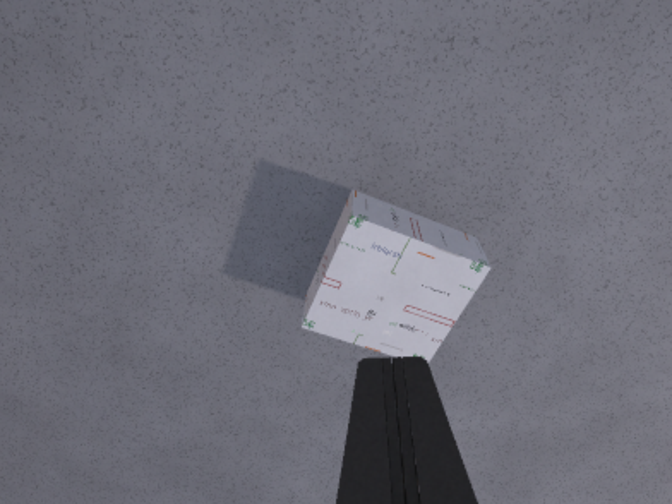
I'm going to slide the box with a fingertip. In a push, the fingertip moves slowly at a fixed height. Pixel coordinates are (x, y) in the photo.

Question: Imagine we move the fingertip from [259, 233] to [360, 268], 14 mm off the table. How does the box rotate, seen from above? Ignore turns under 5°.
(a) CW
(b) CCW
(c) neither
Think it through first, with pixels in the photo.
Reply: In the photo, it goes mostly right.
The center of mass is at [390, 281].
The push's line passes through the center of mass.
Pushing right, through the center of mass, slides it with almost no turn.
Answer: c
